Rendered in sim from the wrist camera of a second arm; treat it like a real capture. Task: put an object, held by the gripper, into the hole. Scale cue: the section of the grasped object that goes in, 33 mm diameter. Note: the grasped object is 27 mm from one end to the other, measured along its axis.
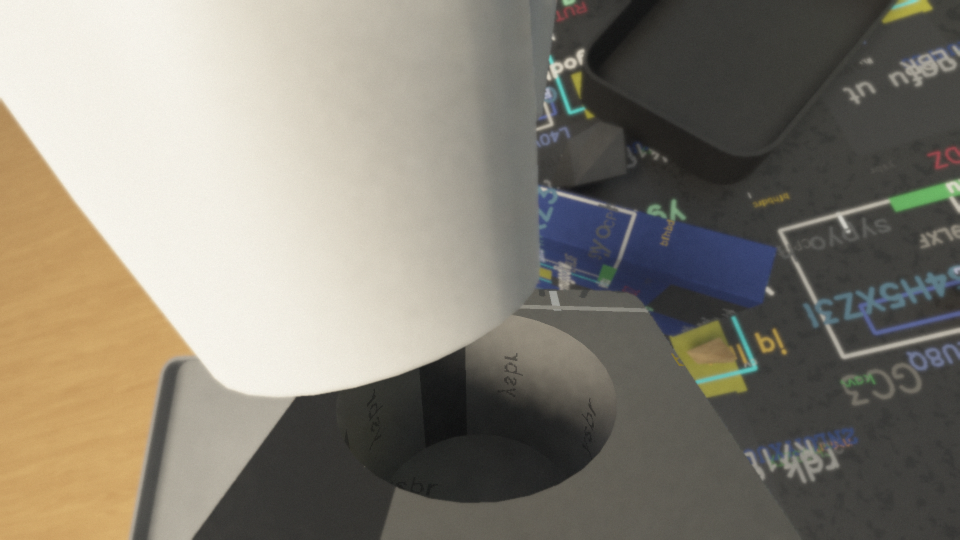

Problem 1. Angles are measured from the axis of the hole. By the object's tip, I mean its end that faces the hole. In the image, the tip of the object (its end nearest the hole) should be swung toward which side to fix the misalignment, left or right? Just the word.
left
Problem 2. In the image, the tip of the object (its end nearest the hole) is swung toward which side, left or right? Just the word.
right
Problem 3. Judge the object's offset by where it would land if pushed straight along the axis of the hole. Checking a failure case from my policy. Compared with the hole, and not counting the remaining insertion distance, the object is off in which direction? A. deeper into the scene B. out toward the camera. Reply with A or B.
B
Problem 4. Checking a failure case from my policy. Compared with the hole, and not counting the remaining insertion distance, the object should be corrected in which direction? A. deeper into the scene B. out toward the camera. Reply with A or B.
A
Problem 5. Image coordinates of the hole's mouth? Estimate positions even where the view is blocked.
(477, 377)
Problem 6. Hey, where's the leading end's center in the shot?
(386, 291)
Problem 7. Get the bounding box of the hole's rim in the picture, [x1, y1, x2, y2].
[336, 312, 615, 502]
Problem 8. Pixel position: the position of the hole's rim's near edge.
(501, 501)
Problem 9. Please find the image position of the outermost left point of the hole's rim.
(339, 389)
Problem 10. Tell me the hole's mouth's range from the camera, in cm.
5.0 cm
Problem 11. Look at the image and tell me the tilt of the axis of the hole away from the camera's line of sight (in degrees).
51.4°
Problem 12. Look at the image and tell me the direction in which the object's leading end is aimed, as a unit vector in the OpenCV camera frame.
[0.19, 0.91, 0.37]
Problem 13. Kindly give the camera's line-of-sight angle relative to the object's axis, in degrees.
69.9°
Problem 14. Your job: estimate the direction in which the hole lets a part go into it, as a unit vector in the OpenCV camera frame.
[0.00, 0.91, 0.41]
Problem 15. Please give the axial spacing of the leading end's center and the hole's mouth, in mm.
14.8 mm
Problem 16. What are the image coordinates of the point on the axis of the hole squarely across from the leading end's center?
(477, 269)
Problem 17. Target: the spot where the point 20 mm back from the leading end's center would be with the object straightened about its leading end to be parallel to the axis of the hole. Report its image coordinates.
(359, 53)
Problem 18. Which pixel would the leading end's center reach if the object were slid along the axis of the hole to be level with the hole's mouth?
(399, 409)
